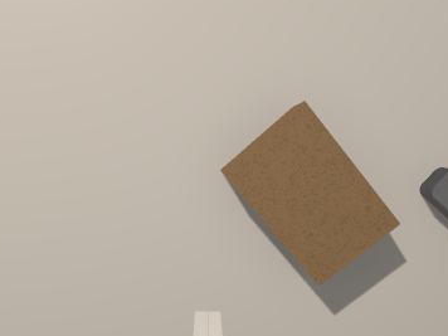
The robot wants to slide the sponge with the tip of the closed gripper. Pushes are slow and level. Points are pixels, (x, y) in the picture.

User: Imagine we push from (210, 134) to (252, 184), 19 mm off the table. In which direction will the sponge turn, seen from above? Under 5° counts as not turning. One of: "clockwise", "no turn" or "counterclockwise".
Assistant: counterclockwise
